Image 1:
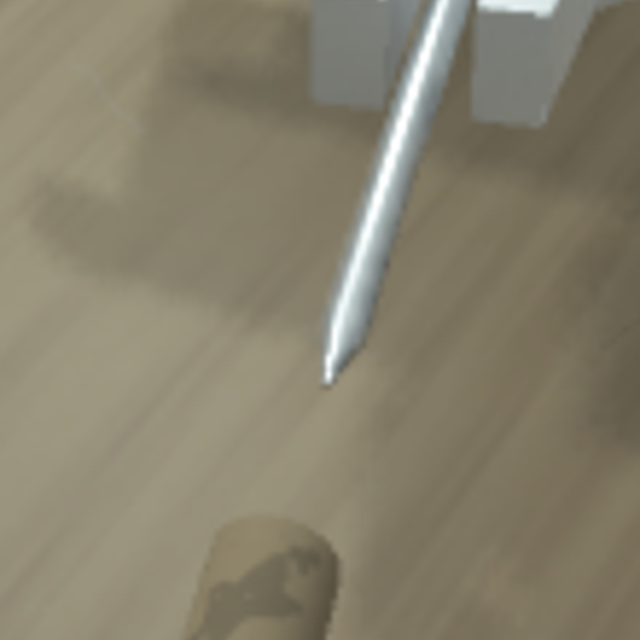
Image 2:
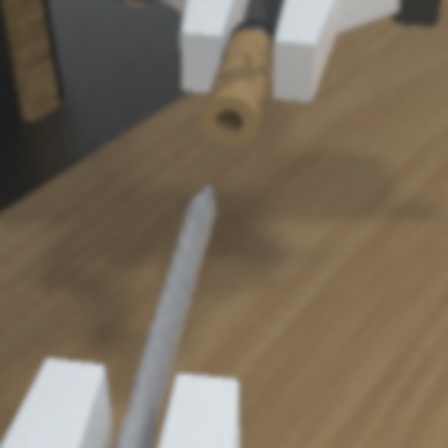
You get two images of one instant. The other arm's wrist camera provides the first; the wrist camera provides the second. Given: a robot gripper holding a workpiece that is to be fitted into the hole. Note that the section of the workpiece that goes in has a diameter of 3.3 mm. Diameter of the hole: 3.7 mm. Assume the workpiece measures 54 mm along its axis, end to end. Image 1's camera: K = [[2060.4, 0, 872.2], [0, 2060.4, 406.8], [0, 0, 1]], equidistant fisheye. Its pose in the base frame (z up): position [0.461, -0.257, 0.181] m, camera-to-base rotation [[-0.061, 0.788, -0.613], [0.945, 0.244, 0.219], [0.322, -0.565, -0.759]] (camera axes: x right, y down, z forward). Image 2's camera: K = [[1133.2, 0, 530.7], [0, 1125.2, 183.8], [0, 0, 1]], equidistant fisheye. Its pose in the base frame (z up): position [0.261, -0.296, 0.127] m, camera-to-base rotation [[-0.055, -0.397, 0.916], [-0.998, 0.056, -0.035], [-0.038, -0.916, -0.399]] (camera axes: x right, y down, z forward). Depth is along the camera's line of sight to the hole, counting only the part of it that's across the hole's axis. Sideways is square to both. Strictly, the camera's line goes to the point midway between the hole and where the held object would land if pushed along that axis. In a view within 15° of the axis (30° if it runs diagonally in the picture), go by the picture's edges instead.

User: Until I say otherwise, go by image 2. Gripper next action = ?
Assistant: It's lined up and straight, so push it straight in.

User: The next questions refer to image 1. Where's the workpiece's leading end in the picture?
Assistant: [326, 386]

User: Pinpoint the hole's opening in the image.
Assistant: [275, 563]

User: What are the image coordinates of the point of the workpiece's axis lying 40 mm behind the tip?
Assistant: [434, 47]

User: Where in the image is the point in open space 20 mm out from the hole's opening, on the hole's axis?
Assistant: [340, 338]

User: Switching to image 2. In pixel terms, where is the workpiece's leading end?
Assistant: [209, 186]

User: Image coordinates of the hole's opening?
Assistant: [229, 121]

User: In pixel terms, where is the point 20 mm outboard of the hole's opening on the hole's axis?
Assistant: [202, 209]

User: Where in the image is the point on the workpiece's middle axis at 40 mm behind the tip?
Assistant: [139, 428]

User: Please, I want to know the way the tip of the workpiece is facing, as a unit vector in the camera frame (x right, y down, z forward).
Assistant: [-0.06, -0.57, 0.82]

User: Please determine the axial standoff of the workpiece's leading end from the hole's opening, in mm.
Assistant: 15.3 mm

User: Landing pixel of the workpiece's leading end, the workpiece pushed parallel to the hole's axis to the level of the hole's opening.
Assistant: [229, 121]

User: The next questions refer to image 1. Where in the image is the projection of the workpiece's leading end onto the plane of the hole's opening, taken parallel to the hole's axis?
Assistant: [275, 562]
